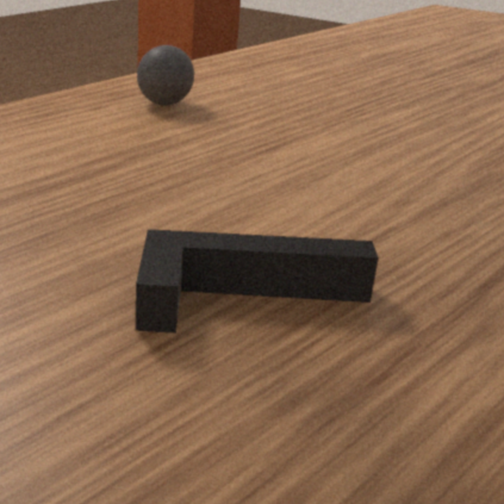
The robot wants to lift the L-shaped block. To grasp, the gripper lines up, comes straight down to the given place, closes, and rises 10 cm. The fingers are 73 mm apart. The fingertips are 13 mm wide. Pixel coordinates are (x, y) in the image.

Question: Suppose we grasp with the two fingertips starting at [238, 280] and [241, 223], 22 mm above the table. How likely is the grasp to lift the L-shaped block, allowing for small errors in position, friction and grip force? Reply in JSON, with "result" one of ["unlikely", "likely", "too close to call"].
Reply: {"result": "likely"}
